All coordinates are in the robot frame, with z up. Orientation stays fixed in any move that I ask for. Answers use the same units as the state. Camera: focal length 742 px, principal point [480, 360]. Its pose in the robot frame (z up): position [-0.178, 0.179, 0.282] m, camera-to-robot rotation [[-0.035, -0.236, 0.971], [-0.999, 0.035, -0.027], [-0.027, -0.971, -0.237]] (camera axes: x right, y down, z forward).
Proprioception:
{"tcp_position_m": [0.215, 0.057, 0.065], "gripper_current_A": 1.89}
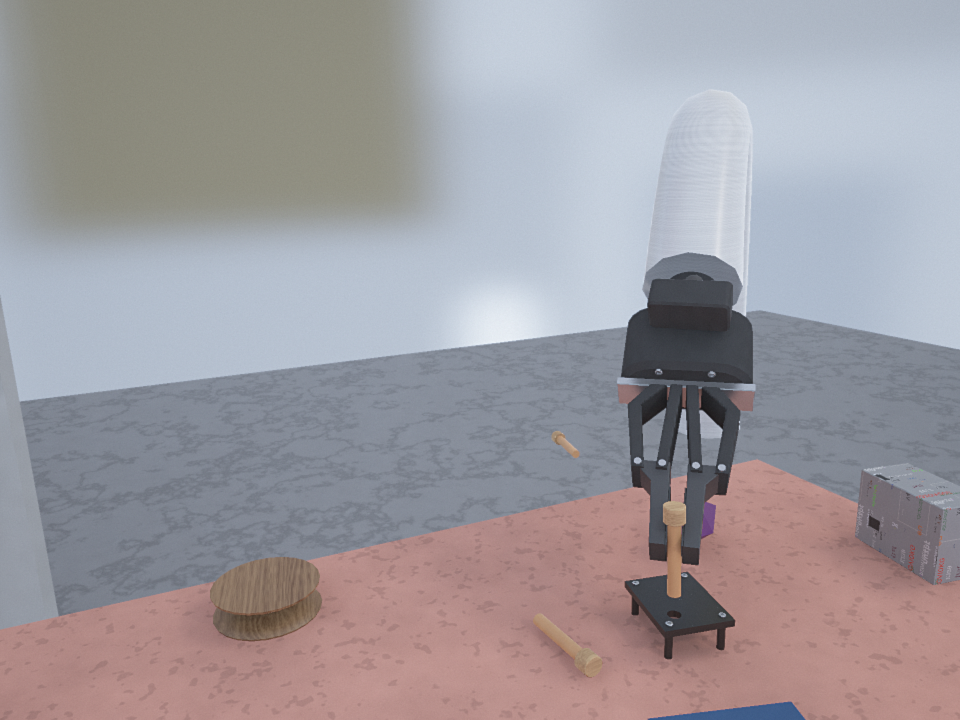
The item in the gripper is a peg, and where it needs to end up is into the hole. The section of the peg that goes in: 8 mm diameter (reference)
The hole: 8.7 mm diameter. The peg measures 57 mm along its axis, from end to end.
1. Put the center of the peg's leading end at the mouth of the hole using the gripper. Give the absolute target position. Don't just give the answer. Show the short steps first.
Now at [0.215, 0.057, 0.065]
Move by [0.005, -0.002, -0.017]
x: 0.215 + 0.005 = 0.220
y: 0.057 - 0.002 = 0.055
z: 0.065 - 0.017 = 0.048
Answer: [0.220, 0.055, 0.048]
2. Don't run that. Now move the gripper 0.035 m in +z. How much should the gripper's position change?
[0.000, 0.000, 0.035]
